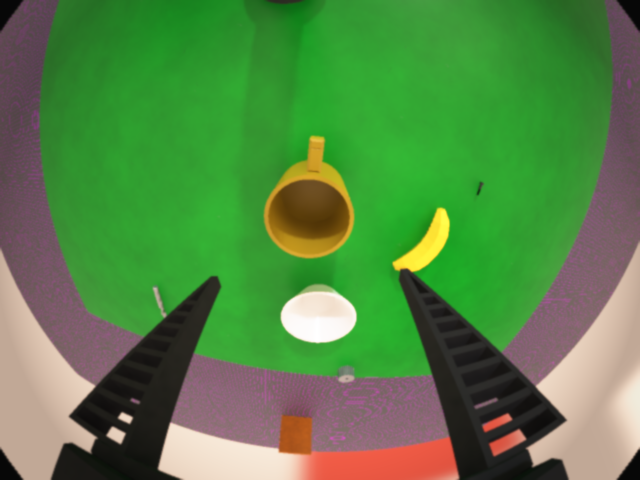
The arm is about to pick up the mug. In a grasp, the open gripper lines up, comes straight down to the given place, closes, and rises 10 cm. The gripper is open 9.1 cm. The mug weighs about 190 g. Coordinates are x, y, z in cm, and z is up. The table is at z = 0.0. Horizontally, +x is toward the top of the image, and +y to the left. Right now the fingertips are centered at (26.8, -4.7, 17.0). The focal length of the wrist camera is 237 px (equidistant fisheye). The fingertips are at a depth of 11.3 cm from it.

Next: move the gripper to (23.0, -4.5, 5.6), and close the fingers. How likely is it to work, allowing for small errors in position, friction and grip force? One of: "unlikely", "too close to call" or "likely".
unlikely

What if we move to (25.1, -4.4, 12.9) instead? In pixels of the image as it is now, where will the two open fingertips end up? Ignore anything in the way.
(242, 264) and (375, 258)

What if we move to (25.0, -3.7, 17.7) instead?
(209, 313) and (379, 310)

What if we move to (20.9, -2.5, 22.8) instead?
(188, 420) and (356, 435)
